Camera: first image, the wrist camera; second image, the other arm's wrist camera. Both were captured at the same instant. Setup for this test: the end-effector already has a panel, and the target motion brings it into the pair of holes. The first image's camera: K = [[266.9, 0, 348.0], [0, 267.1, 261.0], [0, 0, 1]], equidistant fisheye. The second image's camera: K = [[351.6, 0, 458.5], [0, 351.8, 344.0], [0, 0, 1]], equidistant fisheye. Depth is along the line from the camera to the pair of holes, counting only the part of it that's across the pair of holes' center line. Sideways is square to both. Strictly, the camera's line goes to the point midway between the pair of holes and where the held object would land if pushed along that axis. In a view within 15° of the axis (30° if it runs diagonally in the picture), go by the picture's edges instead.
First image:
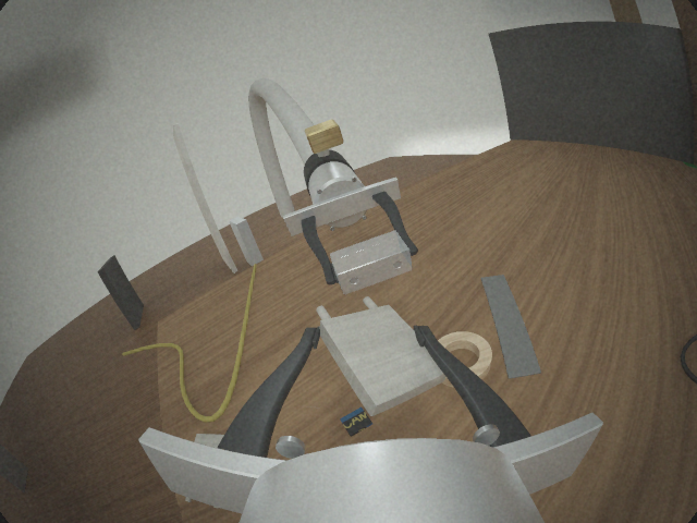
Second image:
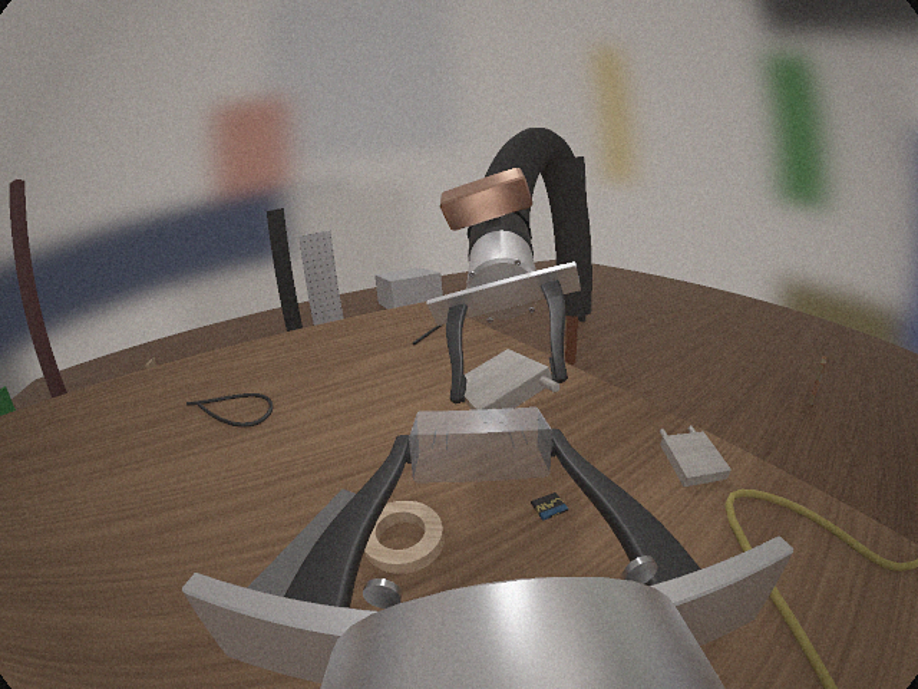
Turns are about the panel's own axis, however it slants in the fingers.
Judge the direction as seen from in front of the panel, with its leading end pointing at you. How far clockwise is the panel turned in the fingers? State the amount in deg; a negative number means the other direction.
-10.2
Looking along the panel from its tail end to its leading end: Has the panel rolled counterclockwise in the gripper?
No
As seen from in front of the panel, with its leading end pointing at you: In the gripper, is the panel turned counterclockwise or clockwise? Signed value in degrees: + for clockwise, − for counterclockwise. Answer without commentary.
-10.2
